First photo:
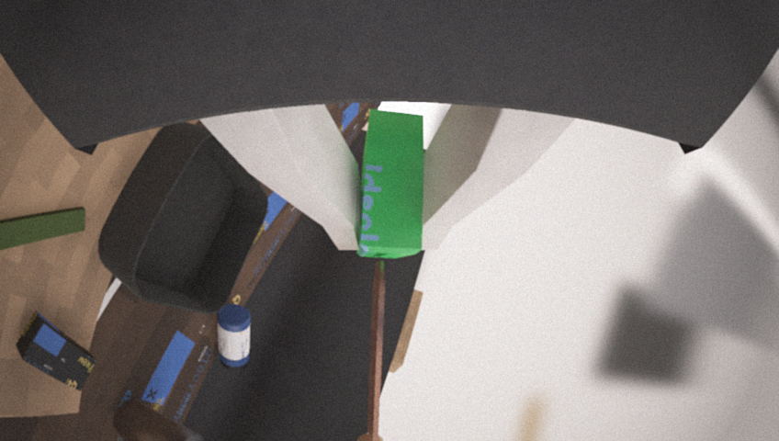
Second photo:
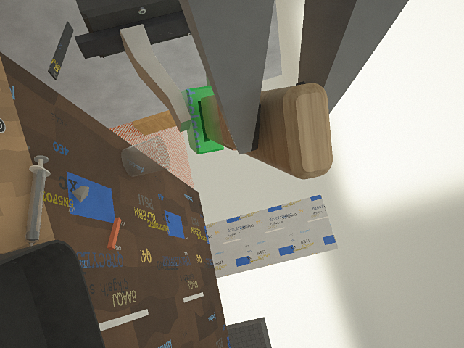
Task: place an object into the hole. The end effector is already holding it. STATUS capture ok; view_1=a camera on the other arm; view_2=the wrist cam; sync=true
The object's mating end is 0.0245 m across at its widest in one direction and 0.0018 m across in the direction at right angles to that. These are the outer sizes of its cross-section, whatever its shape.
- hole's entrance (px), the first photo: [378, 255]
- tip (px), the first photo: [379, 261]
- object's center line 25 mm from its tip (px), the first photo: [376, 331]
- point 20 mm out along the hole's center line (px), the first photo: [376, 310]
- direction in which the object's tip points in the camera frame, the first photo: [0.04, -0.99, 0.17]
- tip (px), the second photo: [203, 118]
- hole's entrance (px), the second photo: [203, 121]
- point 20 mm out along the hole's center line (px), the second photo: [209, 122]
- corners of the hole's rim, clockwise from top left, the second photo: [197, 101], [202, 100], [209, 141], [204, 142]
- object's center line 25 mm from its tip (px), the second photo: [210, 118]
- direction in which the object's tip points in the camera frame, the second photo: [-0.24, -0.18, 0.95]
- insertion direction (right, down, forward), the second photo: [-0.24, -0.18, 0.95]
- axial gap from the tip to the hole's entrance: 2 mm
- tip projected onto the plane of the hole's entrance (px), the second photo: [203, 117]
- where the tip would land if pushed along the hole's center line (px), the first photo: [379, 254]
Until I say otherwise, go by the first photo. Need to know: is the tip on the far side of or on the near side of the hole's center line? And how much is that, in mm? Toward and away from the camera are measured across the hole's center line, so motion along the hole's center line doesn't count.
2 mm to the near side
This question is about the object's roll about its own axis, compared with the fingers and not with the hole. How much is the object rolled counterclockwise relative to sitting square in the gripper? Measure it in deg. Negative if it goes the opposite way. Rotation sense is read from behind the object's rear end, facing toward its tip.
-4.8
